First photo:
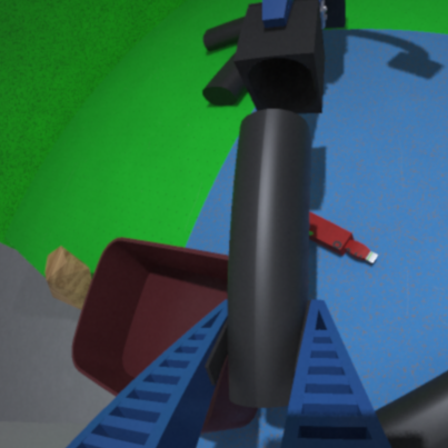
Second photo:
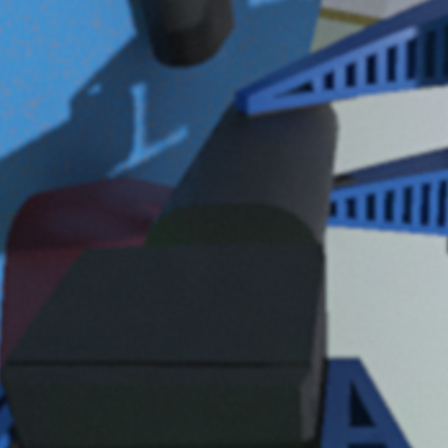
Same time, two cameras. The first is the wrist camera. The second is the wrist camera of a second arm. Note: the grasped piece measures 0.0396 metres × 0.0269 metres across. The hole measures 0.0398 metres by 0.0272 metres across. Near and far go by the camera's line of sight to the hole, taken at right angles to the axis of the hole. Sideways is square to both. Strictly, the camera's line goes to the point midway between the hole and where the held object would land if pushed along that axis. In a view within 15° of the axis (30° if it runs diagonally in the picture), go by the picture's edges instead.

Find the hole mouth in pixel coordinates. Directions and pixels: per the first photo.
[282, 88]

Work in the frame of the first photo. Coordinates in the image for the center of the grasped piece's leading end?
[277, 135]

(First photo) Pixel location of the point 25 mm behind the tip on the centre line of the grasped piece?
[273, 190]

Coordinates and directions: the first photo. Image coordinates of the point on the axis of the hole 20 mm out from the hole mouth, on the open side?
[278, 124]

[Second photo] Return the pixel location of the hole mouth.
[209, 321]

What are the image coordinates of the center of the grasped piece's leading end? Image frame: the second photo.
[230, 261]

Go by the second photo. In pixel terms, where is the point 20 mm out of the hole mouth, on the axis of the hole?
[226, 273]

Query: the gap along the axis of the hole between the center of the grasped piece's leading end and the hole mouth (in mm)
25.7

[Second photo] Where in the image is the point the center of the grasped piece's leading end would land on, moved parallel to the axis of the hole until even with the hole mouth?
[209, 321]

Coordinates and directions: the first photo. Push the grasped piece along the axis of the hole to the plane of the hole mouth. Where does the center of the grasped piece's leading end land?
[282, 88]

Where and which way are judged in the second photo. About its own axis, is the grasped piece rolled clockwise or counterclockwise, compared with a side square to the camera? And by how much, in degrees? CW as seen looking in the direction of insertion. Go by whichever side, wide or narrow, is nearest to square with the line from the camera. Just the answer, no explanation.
22 degrees clockwise

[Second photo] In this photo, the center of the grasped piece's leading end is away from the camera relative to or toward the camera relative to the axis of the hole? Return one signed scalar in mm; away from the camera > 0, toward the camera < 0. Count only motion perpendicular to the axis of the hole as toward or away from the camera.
0.0
